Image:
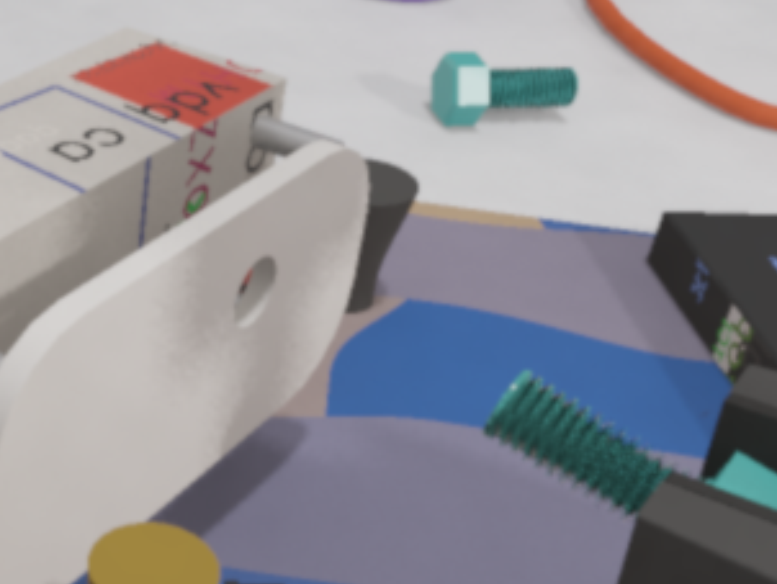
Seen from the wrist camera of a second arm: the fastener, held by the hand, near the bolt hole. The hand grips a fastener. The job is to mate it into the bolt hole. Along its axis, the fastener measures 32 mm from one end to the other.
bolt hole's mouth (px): (255, 291)
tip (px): (504, 401)
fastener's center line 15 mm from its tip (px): (617, 471)
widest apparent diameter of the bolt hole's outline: 77 px
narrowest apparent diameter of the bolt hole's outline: 31 px
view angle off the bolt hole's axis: 66 deg
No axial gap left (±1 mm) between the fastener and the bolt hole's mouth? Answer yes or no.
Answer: no
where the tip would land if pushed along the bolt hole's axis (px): (254, 296)
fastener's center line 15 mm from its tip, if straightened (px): (626, 452)
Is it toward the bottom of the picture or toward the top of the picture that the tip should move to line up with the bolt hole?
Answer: up
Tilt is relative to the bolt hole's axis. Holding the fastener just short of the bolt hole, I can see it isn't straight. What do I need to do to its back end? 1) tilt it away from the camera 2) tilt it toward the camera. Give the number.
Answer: 2
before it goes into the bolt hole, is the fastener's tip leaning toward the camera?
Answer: yes
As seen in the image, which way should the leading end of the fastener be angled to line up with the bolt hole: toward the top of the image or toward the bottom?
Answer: bottom
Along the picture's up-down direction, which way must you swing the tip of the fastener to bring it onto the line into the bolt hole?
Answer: Downward
